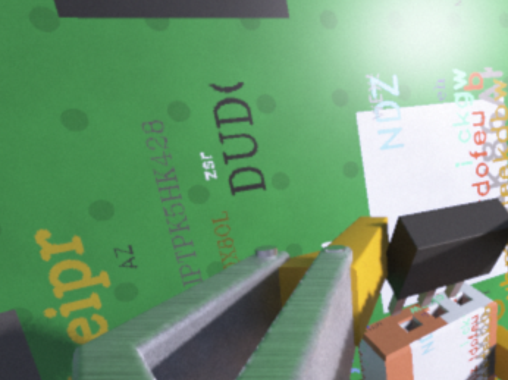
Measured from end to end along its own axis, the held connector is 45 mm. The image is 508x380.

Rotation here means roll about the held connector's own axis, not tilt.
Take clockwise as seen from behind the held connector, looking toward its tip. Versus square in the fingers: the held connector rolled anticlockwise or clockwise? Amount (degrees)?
29.1° anticlockwise

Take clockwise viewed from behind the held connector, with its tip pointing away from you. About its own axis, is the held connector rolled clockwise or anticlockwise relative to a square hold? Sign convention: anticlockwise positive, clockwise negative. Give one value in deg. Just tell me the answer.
+29.1
